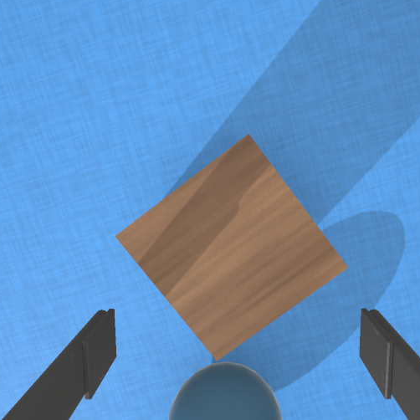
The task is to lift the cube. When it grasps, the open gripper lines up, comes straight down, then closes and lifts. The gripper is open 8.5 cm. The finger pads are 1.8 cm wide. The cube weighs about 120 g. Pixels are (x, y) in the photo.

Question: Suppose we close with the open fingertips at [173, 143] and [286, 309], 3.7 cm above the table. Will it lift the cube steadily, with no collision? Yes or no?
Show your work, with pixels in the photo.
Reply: Way in: clear.
The fingers overlap it by 2.2 cm from their tips.
Width at the pads: 5.9 cm
Once gripped, the pads press on it head-on.
Weight: about 120 g
Center of mass: [233, 232], 0.2 cm horizontally from the middle of where it's gripped
The pads can hold that.
Answer: Yes
